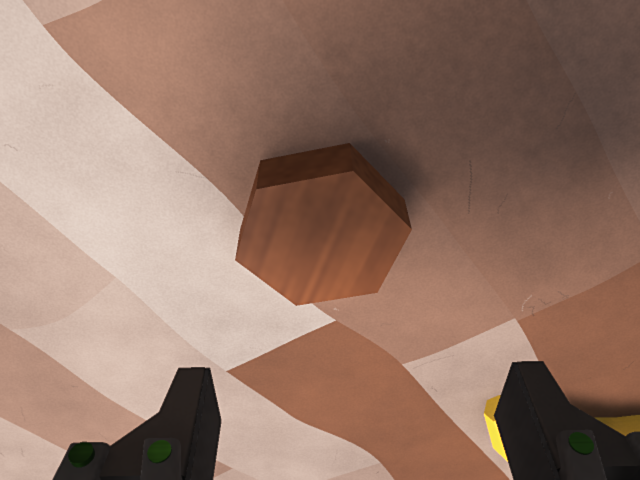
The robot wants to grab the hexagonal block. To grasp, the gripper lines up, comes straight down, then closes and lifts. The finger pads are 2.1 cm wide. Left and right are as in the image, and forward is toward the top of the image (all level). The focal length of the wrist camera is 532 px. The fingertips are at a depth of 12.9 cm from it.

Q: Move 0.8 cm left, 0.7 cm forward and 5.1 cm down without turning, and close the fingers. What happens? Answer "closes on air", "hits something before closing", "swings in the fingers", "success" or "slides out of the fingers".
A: success

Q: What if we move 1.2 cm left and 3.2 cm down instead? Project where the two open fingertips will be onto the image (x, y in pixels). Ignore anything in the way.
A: (188, 299) and (427, 295)

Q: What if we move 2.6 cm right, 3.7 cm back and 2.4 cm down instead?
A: (321, 397) and (535, 393)
